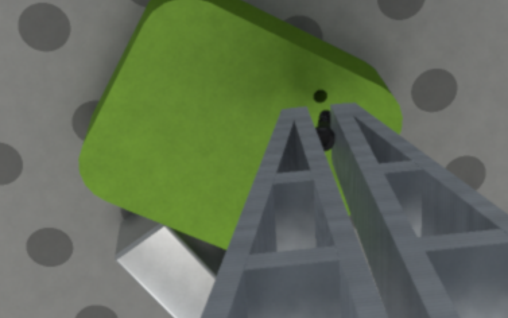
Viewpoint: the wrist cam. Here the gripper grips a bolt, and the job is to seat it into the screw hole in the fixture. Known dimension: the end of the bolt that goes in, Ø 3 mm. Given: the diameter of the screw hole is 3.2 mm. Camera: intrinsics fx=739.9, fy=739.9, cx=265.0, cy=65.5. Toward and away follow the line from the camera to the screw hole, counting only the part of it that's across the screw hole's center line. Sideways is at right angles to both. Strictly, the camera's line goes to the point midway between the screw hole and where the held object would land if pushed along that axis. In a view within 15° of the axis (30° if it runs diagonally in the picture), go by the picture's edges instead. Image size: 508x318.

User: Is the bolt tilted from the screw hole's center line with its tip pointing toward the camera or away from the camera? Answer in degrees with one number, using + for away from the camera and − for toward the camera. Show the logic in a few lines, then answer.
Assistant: Tip at [326, 116]
10 mm back along its center line: [324, 128]
If it were straight, that would be at [334, 136]
The difference has a component of 11.1 px toward the camera
At about 4.53 px/mm, that's 11.1 / 4.53 = 2.5 mm
Its back end leans asin(2.5 / 10) = 14° that way, so its tip points away from the camera
Answer: 14

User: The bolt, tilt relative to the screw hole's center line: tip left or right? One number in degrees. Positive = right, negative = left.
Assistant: 7

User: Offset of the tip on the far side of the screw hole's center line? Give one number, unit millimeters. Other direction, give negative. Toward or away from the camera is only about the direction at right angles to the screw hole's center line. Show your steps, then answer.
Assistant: Tip at [326, 116], screw hole at [320, 96]
Gap along the axis ≈ 7.1 mm
Pushed straight in, it lands at [320, 103]
Its miss has a component of 6.3 px away from the camera
Scale that way ≈ 4.16 px/mm
Offset = 6.3 / 4.16 = 1.5 mm
Answer: 1.5
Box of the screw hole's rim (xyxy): [313, 89, 327, 103]
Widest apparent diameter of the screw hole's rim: 15 px
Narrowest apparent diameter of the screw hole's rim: 13 px
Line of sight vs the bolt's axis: 14°
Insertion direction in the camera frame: [-0.09, -0.34, 0.93]
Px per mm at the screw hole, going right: 4.6
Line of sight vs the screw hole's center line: 24°
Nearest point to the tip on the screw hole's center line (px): [325, 109]
